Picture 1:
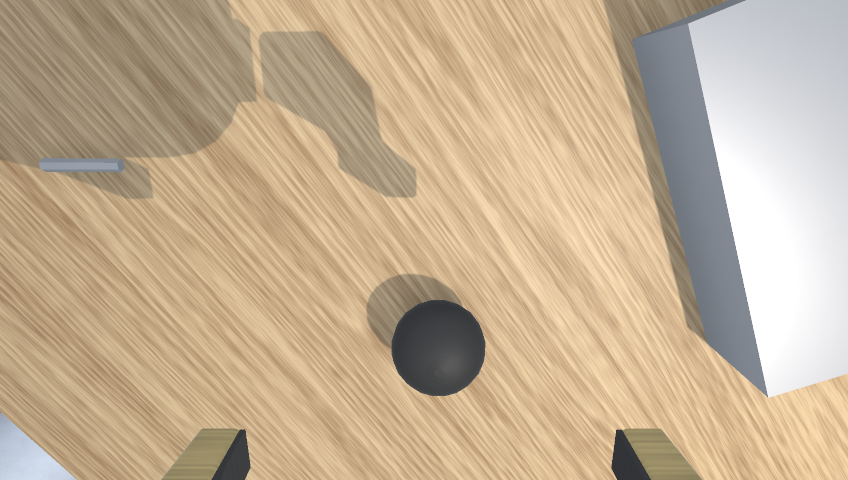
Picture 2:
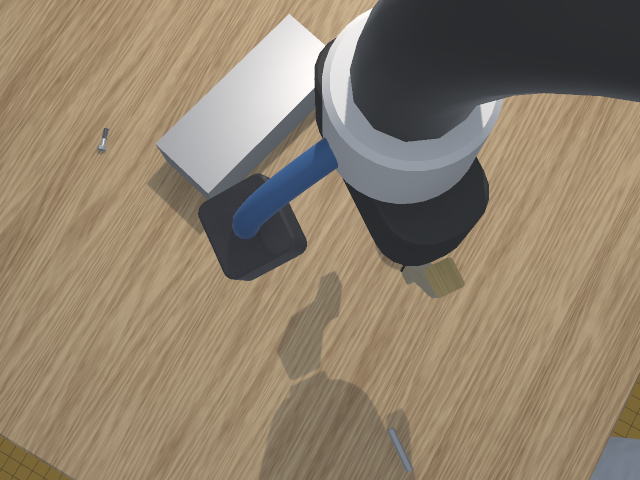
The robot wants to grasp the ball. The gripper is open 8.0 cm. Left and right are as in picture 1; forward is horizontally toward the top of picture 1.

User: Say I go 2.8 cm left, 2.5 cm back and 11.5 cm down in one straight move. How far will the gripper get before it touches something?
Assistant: About 8.9 cm
